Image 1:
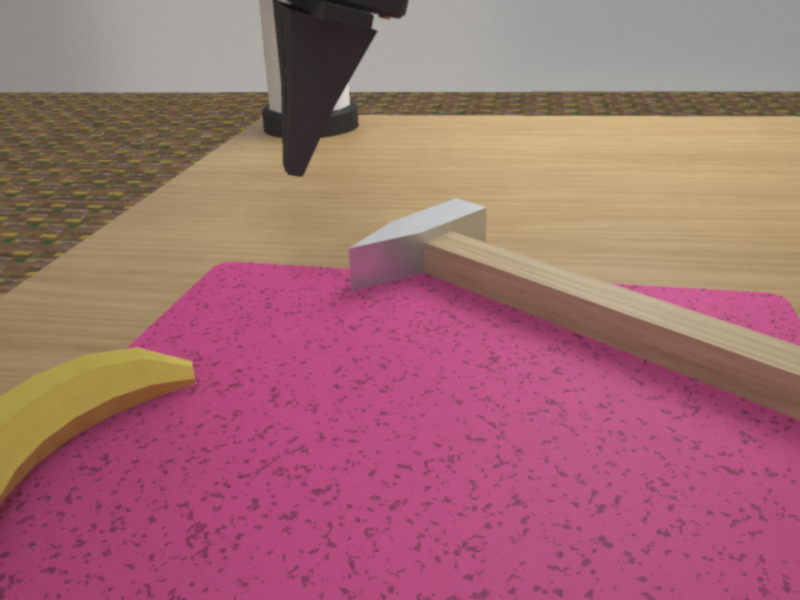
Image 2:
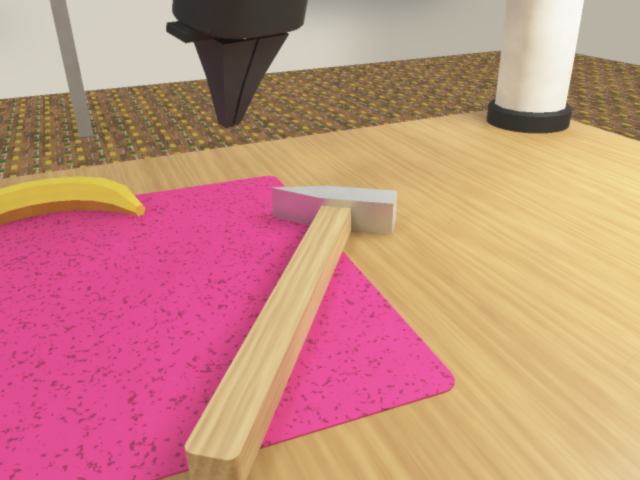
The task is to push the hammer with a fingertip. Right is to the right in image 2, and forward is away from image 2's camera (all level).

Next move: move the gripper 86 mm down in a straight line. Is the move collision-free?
No.
